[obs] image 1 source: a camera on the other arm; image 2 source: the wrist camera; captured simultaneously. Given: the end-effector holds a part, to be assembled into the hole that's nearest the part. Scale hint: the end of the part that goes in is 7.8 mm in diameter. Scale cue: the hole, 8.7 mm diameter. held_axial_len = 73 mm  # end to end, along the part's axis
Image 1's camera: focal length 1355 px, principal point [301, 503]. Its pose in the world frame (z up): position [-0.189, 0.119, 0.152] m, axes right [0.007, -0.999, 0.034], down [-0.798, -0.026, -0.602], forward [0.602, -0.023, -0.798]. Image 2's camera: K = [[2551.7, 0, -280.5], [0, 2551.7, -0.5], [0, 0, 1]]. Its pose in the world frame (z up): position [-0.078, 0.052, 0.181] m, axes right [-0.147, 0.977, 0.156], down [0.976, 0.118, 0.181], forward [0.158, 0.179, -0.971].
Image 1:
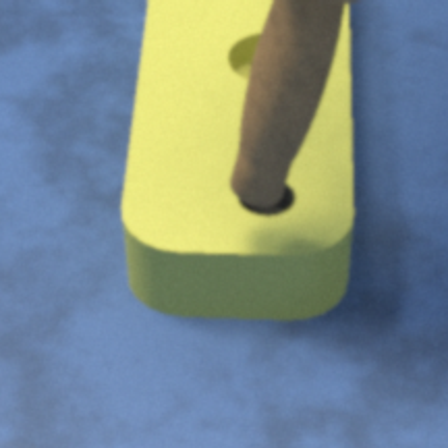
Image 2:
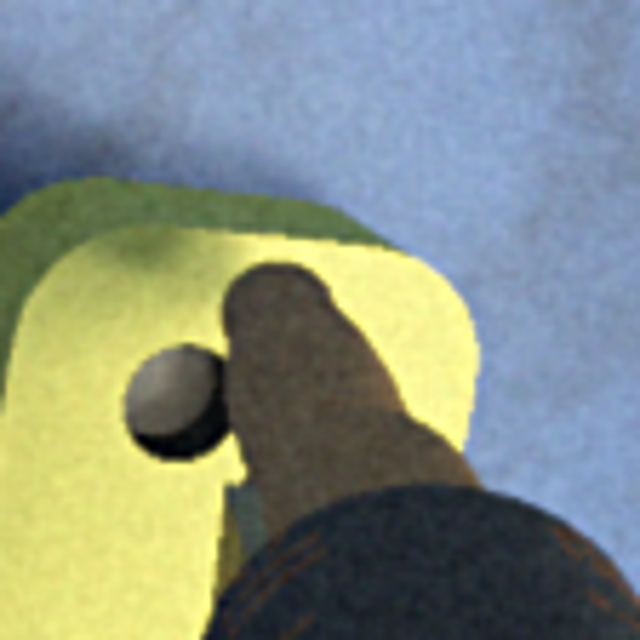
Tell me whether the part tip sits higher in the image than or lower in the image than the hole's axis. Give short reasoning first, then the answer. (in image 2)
Tip at [277, 312], hole at [183, 404]
Gap along the axis ≈ 9.6 mm
Pushed straight in, it lands at [228, 272]
Its miss has a component of 130.2 px up in the image
Scale that way ≈ 13.44 px/mm
Offset = 130.2 / 13.44 = 9.7 mm
So: Higher
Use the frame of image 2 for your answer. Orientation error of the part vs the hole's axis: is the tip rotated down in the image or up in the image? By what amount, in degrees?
2° up
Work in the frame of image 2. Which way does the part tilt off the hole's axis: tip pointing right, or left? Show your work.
Tip at [277, 312]
30 mm back along its center line: [347, 495]
If it were straight, that would be at [474, 472]
The difference has a component of 120.0 px left
At about 16.9 px/mm, that's 120.0 / 16.9 = 7.1 mm
Its rear end leans asin(7.1 / 30) = 14° that way, so its tip points right
So: Right
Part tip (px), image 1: [255, 190]
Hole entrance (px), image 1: [266, 196]
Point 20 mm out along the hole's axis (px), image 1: [268, 86]
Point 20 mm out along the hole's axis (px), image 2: [286, 508]
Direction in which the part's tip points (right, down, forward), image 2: [0.08, -0.22, 0.97]
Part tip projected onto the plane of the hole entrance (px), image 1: [254, 240]
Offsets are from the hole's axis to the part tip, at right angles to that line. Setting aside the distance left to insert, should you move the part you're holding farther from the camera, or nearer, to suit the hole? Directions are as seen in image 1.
Farther
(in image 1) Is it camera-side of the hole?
Yes.
